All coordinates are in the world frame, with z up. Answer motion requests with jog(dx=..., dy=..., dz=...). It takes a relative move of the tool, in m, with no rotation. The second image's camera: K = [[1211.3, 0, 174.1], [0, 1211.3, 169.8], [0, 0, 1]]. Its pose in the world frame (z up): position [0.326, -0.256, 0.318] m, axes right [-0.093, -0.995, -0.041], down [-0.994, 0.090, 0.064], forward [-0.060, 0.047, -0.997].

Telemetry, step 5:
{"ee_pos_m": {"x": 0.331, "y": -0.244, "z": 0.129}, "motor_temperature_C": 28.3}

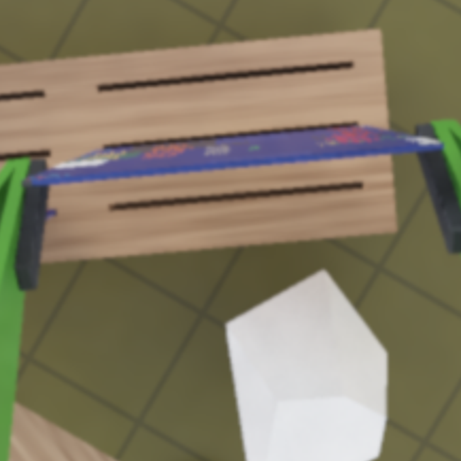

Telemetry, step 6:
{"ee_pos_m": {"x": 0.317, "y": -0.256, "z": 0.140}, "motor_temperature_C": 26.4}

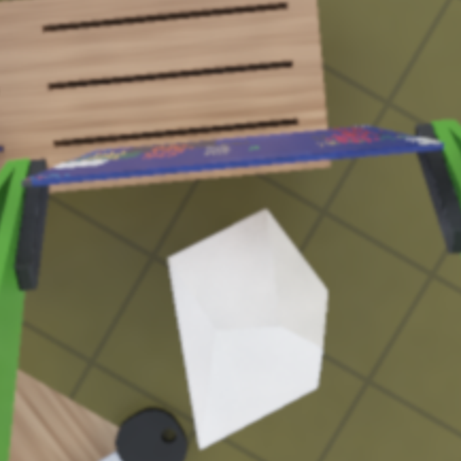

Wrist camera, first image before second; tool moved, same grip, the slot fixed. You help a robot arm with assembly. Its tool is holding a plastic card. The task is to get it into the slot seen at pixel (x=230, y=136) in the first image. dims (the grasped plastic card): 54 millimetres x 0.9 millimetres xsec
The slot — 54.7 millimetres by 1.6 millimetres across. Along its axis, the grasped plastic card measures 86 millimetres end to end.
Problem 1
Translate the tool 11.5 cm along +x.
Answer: jog(dx=0.115, dy=0.000, dz=0.000)
